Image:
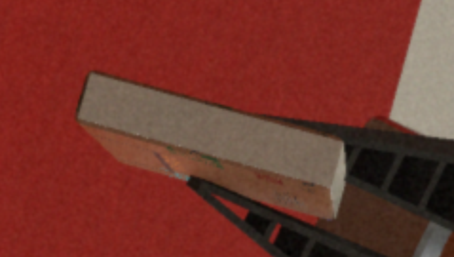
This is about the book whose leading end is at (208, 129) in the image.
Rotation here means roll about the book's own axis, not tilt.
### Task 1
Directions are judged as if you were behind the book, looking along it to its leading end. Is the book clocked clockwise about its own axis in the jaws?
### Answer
yes

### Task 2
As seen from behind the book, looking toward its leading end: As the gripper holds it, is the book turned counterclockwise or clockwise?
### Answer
clockwise

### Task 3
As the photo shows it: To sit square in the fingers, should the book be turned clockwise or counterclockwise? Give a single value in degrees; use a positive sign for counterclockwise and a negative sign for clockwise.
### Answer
-11
